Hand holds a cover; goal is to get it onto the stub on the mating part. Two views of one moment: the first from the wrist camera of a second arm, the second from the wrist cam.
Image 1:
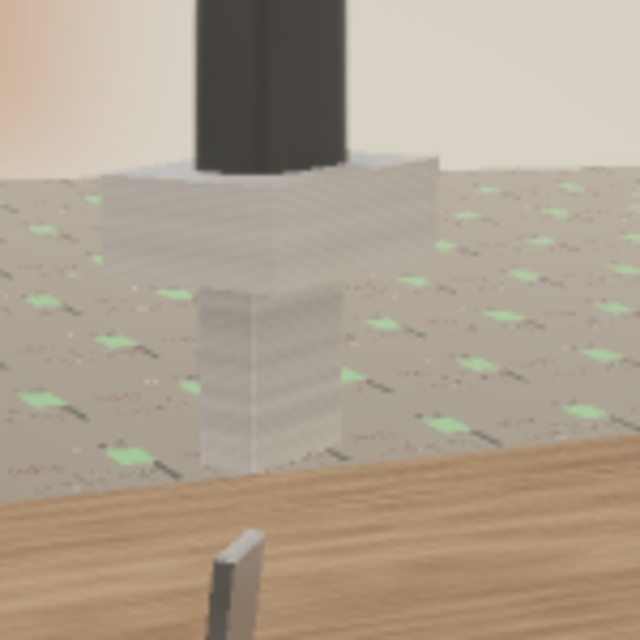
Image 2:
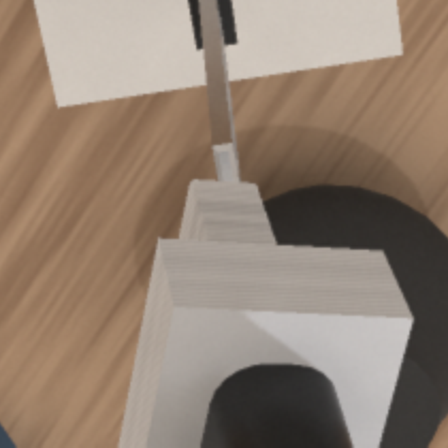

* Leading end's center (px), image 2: [211, 240]
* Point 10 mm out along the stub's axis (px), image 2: [233, 228]
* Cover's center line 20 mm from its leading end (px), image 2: [239, 341]
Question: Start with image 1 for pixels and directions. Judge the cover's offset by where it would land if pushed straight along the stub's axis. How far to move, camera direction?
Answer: 1.4 mm away from the camera.
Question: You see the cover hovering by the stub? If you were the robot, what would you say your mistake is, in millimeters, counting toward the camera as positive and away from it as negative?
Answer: +1.4 mm
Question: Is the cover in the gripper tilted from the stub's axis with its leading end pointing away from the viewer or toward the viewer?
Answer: Toward
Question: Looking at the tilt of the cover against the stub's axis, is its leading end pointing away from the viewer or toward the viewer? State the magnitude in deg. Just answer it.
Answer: Toward, 3°
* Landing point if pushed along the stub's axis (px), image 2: [206, 185]
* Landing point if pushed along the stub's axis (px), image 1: [261, 547]
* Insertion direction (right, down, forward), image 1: [-0.08, 0.89, 0.44]
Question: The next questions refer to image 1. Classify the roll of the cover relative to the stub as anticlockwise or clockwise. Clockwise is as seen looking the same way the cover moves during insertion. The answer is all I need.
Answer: Clockwise
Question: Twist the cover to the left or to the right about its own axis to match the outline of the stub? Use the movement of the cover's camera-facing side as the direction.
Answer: Right
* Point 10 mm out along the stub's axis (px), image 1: [248, 469]
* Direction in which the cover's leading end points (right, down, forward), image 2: [-0.14, -0.37, 0.92]
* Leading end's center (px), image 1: [271, 455]
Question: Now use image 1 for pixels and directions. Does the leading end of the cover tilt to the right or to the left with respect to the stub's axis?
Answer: Right
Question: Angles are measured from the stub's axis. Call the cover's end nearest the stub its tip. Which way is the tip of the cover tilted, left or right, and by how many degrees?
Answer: Right, 6 degrees
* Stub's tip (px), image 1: [240, 542]
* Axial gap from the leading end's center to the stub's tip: 12.5 mm
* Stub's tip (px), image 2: [229, 185]
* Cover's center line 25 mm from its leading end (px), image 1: [271, 255]
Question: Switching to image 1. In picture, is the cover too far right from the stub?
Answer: Yes
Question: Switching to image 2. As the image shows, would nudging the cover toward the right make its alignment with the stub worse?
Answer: No
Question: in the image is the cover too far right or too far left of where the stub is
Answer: too far left
